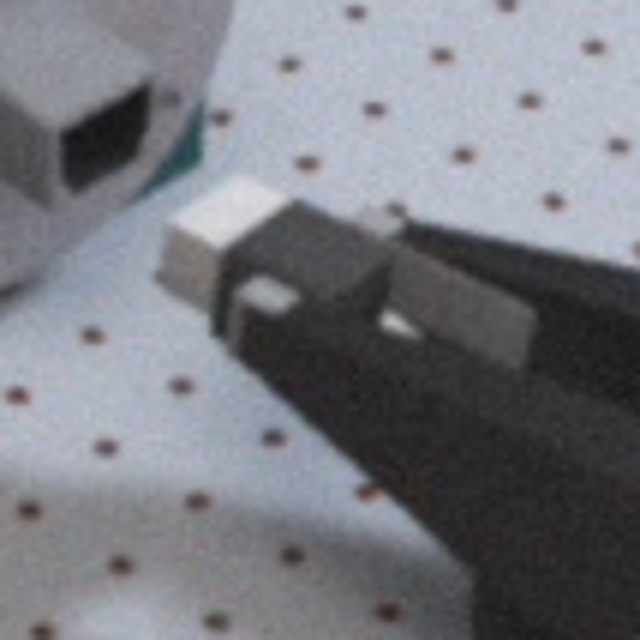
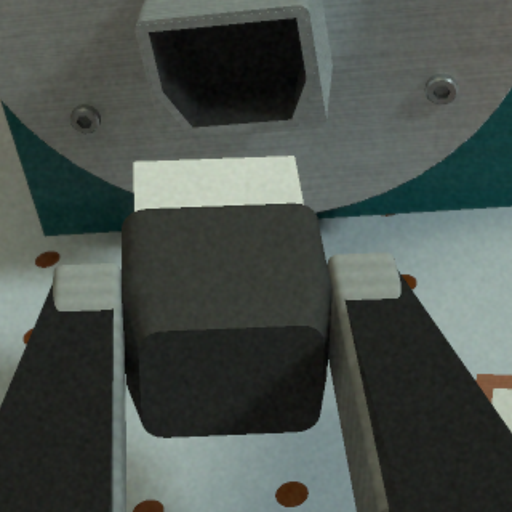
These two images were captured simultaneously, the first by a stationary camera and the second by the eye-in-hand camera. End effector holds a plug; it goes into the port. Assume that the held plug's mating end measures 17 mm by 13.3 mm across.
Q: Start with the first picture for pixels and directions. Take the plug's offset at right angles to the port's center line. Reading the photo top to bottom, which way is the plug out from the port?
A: Toward the bottom
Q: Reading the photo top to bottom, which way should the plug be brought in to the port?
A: Toward the top
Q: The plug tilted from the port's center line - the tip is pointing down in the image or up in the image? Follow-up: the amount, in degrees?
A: down, 8 degrees
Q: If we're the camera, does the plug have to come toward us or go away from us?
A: toward us
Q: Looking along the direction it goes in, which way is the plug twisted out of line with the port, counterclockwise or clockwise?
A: It's twisted 10° clockwise out of line.
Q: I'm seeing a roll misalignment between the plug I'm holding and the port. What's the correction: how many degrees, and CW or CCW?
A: 10° CCW
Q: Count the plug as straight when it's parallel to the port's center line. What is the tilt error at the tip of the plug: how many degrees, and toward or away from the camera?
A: 7° toward the camera
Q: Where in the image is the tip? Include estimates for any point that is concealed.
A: [195, 237]
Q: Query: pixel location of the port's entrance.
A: [105, 142]
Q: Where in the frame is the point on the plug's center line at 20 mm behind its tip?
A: [313, 296]
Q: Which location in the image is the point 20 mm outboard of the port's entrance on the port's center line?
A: [201, 212]
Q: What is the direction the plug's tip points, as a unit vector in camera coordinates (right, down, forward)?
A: [-0.78, -0.43, 0.45]
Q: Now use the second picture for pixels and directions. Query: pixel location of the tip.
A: [214, 208]
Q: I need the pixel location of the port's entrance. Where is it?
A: [231, 75]
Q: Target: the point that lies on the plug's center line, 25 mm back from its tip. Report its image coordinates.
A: [230, 368]
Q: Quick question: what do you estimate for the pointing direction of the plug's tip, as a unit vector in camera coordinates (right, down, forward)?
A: [-0.05, -0.58, 0.81]
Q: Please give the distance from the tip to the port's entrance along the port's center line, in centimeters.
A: 1.9 cm
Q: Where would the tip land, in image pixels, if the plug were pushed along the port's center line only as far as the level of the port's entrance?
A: [235, 108]
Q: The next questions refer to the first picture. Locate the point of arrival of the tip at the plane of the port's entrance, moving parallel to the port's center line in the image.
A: [102, 169]
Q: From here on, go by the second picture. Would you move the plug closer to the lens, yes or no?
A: Yes
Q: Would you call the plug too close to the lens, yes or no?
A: No
